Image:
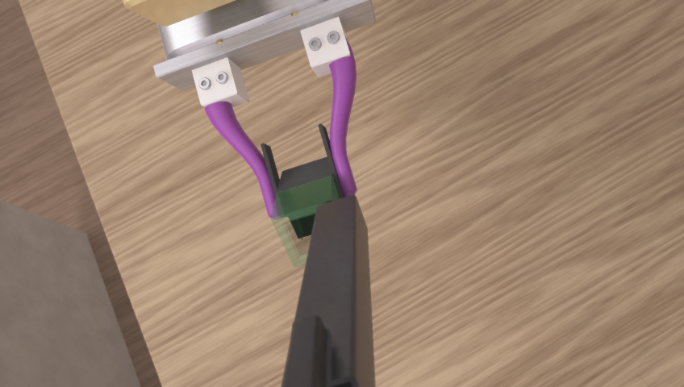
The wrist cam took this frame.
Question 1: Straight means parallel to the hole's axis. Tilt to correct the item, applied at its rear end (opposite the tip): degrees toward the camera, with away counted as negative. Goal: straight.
-6°
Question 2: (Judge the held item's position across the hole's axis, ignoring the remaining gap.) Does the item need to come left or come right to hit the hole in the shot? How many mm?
Left, 11.1 mm
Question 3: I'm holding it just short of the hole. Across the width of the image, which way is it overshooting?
To the right.
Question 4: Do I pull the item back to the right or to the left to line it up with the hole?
left
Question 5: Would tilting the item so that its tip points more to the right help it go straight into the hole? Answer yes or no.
no
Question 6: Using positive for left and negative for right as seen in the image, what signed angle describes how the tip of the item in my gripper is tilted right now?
-2°
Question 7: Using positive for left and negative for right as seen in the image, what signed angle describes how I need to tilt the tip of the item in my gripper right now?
2°
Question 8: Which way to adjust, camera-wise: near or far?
Far.
